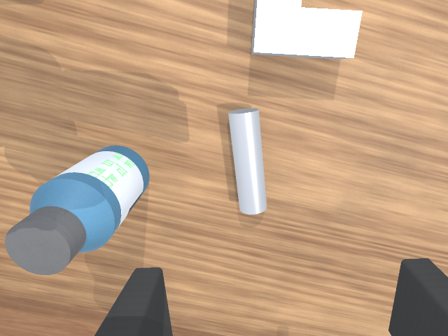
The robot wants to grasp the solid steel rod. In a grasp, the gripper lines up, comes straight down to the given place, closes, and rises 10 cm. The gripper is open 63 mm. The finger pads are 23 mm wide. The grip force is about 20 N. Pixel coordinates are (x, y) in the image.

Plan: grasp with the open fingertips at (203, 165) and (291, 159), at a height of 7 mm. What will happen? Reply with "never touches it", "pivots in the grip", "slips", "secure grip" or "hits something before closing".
secure grip
